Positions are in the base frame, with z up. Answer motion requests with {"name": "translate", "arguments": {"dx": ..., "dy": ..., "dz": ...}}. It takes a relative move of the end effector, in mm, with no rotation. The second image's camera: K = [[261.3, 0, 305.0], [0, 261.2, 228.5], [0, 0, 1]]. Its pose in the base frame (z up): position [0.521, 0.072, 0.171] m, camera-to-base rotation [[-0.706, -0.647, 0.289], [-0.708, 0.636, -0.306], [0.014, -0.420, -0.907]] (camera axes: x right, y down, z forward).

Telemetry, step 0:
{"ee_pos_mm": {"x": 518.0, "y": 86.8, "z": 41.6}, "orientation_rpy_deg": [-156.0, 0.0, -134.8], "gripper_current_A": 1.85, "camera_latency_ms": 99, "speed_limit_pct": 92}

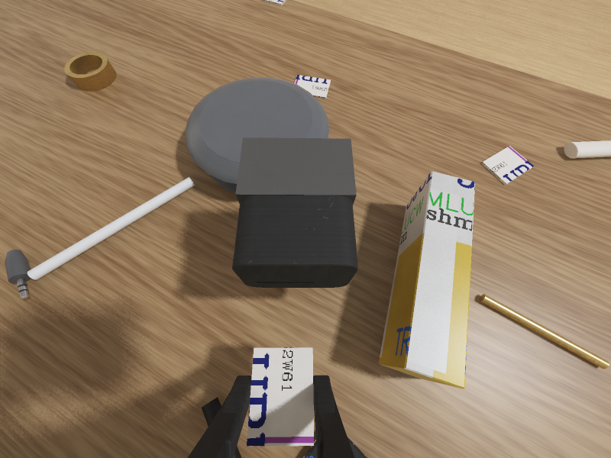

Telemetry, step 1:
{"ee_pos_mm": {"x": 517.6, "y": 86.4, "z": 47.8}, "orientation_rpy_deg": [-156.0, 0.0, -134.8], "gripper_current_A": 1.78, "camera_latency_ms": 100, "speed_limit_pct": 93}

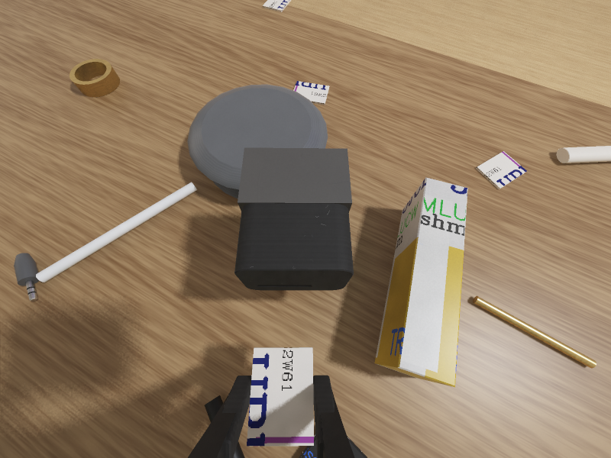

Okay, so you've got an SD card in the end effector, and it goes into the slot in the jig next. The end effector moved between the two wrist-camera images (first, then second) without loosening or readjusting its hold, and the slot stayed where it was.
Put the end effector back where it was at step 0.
{"name": "translate", "arguments": {"dx": 0.4, "dy": 0.4, "dz": -6.2}}
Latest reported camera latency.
100 ms
